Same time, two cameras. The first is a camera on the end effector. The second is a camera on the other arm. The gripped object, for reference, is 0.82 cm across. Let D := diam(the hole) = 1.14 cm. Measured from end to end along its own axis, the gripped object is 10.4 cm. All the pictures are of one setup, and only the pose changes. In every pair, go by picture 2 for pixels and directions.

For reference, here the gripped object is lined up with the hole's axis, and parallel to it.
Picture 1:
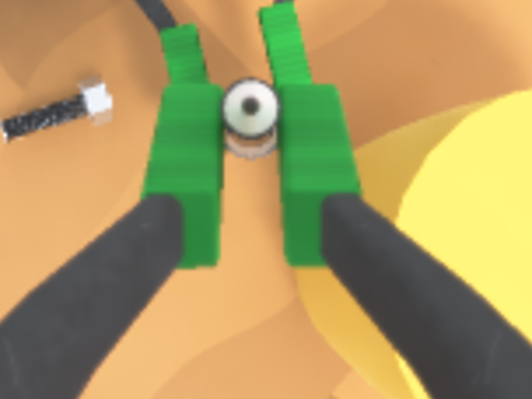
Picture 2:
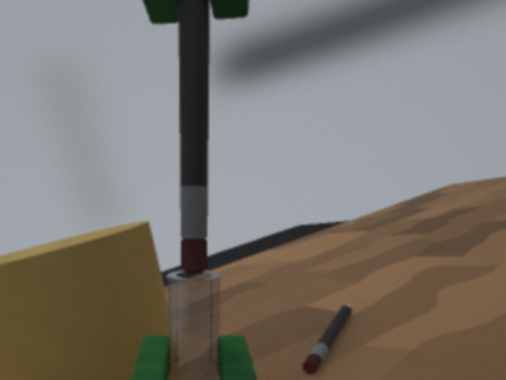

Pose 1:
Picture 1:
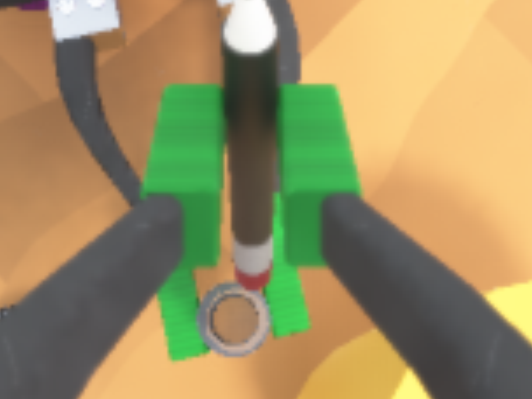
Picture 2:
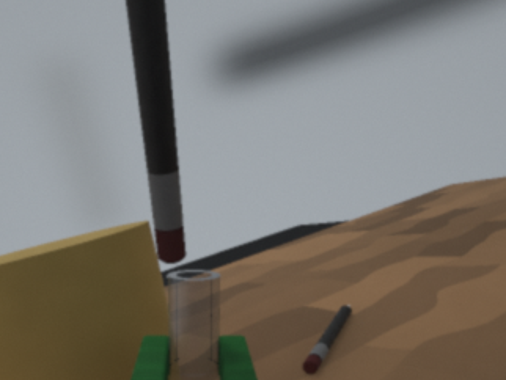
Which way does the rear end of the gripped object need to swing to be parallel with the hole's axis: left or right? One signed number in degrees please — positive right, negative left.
+4.1
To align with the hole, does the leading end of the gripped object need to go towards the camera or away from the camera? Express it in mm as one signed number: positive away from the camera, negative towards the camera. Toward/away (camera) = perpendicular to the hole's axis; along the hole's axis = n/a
+8.2
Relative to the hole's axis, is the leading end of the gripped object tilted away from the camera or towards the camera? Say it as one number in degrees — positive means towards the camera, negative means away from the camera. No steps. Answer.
-17.5
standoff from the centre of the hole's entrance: 6.2 mm

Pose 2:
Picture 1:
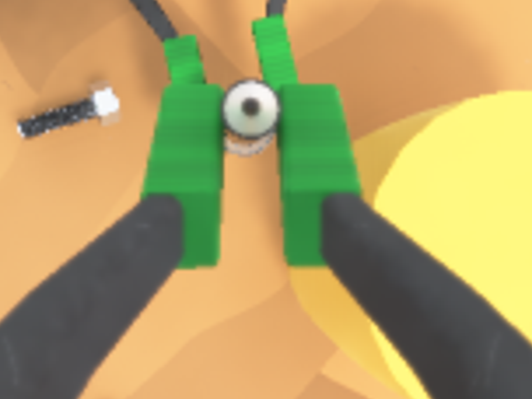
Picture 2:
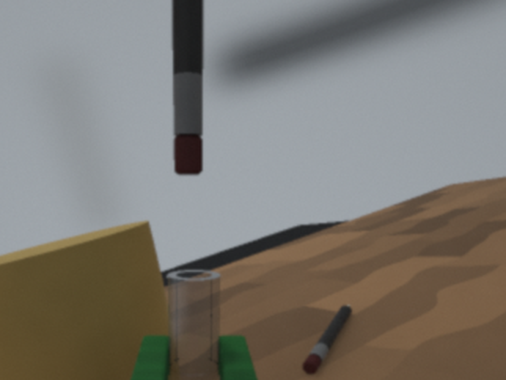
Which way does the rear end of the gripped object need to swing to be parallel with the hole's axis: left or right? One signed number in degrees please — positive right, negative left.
0.0
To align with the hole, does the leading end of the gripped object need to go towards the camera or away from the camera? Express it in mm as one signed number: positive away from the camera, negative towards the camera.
-0.4
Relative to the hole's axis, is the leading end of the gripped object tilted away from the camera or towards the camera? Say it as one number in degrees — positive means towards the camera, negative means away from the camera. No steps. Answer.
+0.2
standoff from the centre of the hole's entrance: 29.2 mm
